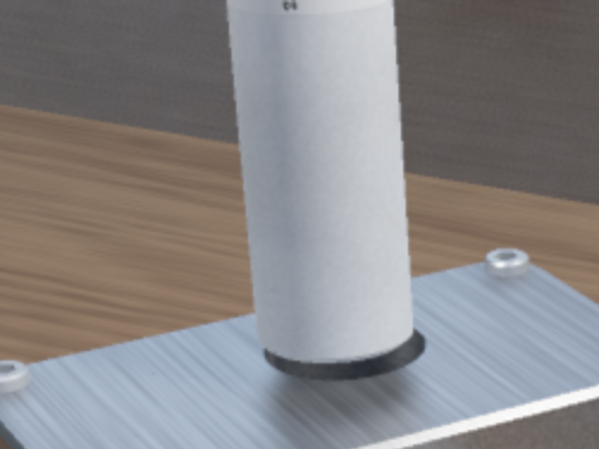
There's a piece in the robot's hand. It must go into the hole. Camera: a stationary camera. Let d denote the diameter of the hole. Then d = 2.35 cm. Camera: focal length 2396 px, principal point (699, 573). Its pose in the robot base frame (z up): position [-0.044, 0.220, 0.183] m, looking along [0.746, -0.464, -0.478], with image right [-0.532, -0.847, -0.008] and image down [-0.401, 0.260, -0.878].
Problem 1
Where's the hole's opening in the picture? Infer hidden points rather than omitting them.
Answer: (345, 347)

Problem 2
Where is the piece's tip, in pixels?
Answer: (336, 339)

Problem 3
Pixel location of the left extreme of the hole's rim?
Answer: (263, 353)

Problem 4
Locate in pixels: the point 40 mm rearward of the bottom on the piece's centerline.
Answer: (314, 59)

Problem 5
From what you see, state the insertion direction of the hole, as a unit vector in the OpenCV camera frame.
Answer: [0.01, 0.88, 0.48]

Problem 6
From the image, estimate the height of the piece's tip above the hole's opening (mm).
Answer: 3.6 mm

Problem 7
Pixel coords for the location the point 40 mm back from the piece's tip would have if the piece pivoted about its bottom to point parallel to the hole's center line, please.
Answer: (312, 64)

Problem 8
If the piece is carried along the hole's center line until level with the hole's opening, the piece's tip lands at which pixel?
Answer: (338, 362)

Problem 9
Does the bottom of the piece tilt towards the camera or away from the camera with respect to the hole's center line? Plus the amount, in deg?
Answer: towards, 4°

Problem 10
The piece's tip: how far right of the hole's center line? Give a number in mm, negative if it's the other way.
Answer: -1.2

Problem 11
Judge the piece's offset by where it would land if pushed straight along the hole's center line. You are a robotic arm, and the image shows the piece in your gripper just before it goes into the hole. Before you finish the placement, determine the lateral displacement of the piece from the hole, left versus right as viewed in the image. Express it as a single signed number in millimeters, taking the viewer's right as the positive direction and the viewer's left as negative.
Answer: -1.2 mm

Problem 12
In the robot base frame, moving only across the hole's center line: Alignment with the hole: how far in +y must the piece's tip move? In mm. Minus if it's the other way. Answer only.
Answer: -3.1

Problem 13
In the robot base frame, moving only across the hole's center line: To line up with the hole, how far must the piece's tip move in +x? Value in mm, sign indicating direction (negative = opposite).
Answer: 4.3

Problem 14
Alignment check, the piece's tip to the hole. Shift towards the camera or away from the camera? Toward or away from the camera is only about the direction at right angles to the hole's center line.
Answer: away

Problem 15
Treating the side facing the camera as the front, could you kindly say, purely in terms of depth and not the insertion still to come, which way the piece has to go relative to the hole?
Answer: Toward the back

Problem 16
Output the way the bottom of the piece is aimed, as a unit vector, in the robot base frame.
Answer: [-0.06, 0.03, -1.00]

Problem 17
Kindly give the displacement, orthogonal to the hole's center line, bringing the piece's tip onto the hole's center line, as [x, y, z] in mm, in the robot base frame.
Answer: [4.3, -3.1, 0.0]

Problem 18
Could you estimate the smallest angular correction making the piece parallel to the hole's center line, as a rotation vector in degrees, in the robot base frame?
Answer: [-2, -3, 0]
